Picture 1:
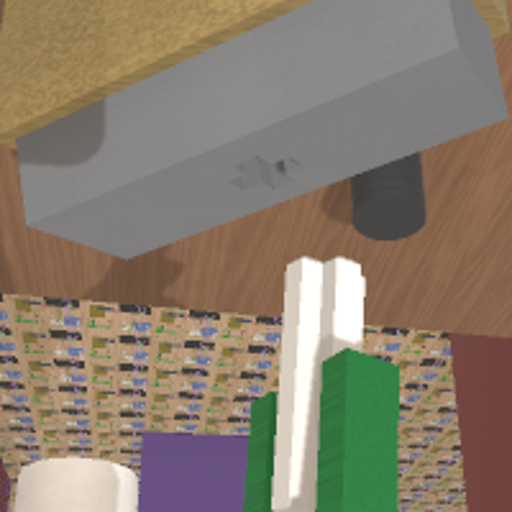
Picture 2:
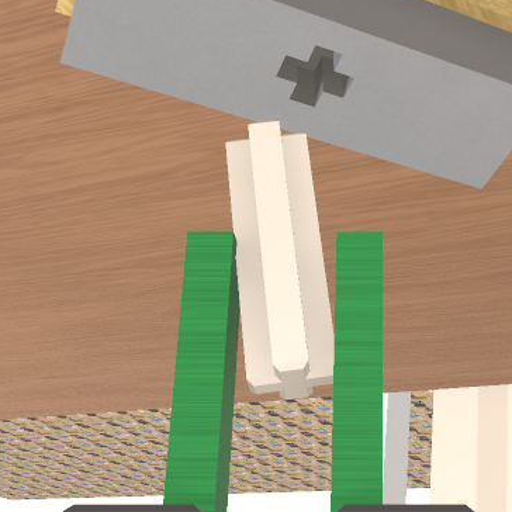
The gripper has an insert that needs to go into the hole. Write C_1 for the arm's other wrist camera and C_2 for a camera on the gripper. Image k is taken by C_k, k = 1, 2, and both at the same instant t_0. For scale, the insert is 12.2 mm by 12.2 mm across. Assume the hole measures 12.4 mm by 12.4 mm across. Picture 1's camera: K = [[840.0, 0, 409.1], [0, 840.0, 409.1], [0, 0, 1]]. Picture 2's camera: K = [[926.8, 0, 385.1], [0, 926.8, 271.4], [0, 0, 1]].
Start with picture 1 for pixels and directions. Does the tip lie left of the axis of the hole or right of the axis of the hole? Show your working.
Tip at (326, 267), hole at (266, 174)
Gap along the axis ≈ 19.2 mm
Pushed straight in, it lands at (307, 157)
Its miss has a component of 43.1 px right
Scale that way ≈ 6.02 px/mm
Offset = 43.1 / 6.02 = 7.2 mm
Final answer: right
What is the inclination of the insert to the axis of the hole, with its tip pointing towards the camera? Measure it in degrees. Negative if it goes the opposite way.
-3
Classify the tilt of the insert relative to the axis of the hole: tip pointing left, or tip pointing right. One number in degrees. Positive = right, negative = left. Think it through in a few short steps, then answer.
Tip at (326, 267)
30 mm back along its center line: (317, 450)
If it were straight, that would be at (358, 449)
The difference has a component of 41.0 px left
At about 6.48 px/mm, that's 41.0 / 6.48 = 6.3 mm
Its back end leans asin(6.3 / 30) = 12° that way, so its tip points right
Final answer: +12
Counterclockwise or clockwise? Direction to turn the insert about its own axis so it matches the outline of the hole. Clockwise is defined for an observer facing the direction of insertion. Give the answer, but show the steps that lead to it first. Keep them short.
Across its tip, its midline runs from (298, 258) to (352, 275)
Matched to the hole, that would run from (309, 255) to (342, 278)
So it's rolled about 25° counterclockwise
Final answer: clockwise
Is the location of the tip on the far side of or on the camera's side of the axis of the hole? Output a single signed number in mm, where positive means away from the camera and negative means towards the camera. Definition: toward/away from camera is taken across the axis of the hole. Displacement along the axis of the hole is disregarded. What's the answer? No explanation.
-4.0
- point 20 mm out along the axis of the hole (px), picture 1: (285, 286)
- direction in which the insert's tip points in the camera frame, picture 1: [0.03, -0.98, 0.21]
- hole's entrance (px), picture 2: (315, 77)
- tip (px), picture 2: (266, 142)
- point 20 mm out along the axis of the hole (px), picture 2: (316, 159)
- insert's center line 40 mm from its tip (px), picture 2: (294, 384)
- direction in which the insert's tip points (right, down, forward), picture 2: [-0.15, -0.88, 0.46]
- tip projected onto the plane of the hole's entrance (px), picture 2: (269, 63)
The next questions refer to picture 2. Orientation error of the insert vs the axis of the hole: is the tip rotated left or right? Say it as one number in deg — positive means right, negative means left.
-6
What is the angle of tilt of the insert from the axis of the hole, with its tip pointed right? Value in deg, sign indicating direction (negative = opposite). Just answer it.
-6
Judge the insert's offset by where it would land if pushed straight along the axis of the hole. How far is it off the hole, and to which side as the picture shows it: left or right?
7.7 mm to the left
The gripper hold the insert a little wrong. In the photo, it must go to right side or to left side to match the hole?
Right side
